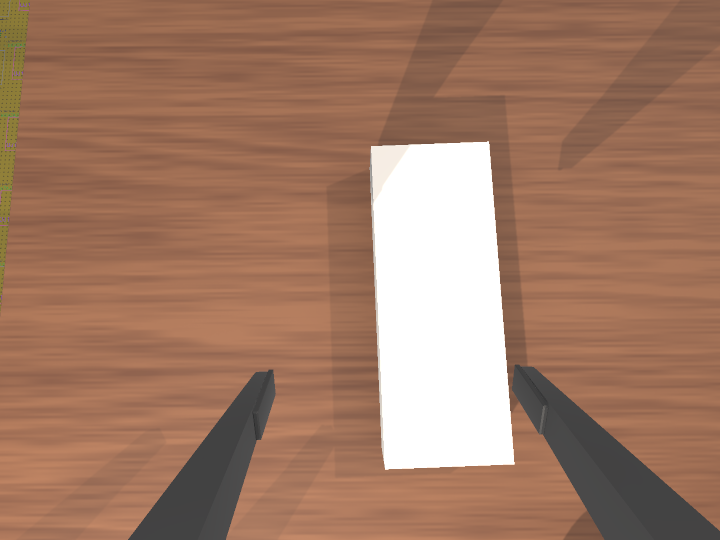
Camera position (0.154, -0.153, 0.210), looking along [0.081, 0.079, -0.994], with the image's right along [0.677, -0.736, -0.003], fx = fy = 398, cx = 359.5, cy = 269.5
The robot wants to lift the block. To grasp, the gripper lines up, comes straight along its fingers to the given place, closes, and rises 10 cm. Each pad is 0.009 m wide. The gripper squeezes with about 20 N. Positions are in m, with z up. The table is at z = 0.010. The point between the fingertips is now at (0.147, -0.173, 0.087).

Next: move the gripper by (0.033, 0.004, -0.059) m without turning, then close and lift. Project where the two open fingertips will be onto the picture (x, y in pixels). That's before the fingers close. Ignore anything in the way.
(347, 299) and (505, 296)

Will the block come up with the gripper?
Yes.
